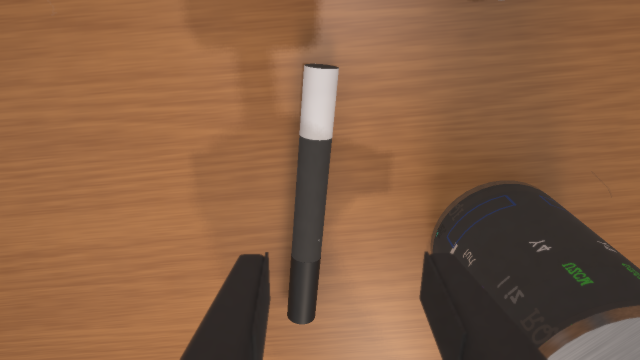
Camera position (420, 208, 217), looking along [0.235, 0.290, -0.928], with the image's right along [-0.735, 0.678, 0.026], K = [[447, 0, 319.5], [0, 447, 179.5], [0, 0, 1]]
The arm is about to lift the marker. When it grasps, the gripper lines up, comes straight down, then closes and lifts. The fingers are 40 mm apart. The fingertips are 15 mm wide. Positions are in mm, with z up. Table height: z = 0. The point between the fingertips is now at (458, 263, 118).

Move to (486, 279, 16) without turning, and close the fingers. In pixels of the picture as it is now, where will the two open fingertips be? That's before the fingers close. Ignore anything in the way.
(268, 209) and (348, 209)

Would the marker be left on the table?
Yes
